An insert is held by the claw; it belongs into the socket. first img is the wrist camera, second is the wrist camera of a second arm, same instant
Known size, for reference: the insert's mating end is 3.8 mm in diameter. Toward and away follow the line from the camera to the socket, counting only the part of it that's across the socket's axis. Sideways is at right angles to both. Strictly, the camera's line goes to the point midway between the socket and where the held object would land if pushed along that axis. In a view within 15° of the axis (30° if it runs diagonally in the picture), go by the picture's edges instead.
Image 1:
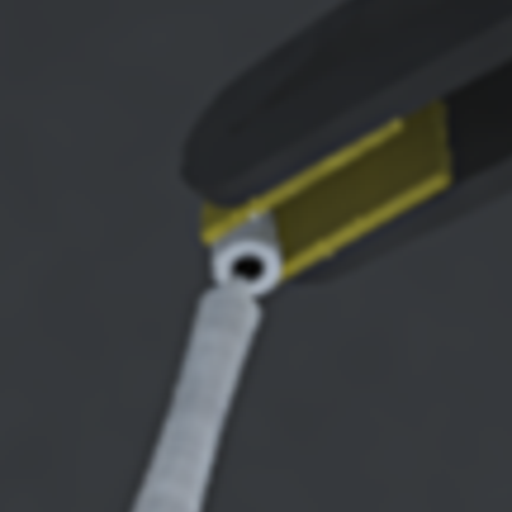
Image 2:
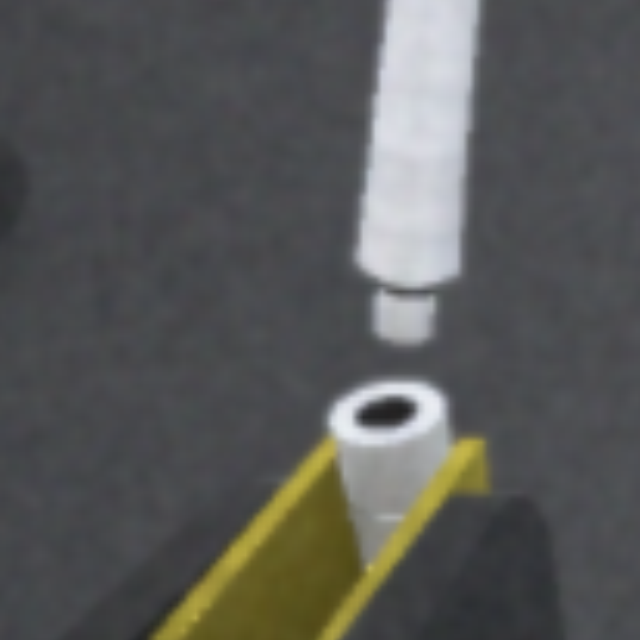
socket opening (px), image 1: (247, 268)
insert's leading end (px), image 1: (235, 289)
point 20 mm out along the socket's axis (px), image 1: (261, 368)
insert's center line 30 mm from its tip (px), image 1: (188, 440)
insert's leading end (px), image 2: (403, 331)
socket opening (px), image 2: (387, 412)
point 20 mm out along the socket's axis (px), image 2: (337, 134)
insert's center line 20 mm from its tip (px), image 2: (430, 32)
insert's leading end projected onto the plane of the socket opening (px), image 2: (417, 407)
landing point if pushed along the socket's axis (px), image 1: (232, 262)

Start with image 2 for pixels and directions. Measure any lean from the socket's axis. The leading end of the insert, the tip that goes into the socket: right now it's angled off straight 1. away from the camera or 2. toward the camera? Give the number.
2

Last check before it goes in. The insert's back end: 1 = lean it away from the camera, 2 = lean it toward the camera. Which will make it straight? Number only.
2

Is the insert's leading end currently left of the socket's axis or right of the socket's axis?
right

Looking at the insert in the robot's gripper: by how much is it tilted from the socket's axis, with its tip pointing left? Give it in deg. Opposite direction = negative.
13

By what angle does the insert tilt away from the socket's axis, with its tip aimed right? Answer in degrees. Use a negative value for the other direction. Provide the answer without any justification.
-13

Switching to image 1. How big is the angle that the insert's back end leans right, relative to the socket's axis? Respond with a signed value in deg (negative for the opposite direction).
-13

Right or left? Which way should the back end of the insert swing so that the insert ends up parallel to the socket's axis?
right
